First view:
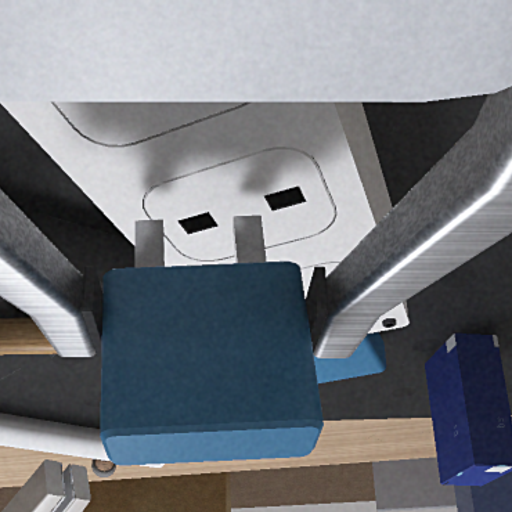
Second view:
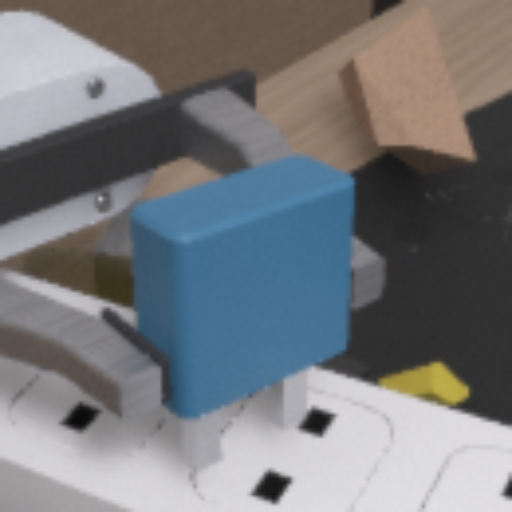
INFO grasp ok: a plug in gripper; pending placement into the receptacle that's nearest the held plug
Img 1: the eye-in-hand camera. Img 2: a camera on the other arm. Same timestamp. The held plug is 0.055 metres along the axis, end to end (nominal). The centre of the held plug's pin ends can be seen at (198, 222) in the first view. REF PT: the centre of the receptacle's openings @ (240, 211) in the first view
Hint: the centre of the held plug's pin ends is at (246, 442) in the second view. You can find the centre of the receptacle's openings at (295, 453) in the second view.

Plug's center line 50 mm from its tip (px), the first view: (210, 422)
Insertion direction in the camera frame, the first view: [0.01, -0.93, 0.37]
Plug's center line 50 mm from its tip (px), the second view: (245, 217)
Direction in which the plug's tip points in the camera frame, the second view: [0.01, 0.87, 0.50]
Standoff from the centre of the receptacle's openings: 5.9 mm
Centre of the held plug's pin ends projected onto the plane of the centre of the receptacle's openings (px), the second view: (246, 463)
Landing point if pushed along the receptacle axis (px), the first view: (198, 200)
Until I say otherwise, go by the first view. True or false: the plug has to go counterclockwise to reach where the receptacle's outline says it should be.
True.
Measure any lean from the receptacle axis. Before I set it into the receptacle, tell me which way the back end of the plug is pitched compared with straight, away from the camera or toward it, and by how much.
Toward the camera by 5°
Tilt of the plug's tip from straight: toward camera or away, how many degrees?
Away, 5°
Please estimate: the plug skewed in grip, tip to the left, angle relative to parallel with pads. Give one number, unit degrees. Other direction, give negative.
3
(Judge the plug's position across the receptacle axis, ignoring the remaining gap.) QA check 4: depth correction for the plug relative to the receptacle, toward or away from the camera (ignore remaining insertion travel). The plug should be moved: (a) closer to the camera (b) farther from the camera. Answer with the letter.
b
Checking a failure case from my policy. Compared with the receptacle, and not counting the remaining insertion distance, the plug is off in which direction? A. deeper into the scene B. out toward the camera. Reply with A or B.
B
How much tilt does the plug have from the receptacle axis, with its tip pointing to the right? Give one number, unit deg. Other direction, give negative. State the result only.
-3
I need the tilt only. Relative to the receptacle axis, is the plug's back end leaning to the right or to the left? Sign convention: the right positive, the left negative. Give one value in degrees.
3
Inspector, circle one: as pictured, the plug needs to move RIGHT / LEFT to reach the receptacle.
Right
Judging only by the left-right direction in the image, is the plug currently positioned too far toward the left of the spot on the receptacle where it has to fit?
Yes
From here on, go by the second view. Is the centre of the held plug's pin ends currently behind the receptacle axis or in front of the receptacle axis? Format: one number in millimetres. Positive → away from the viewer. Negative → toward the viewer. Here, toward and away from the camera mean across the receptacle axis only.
-3.6
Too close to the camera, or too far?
Too close.
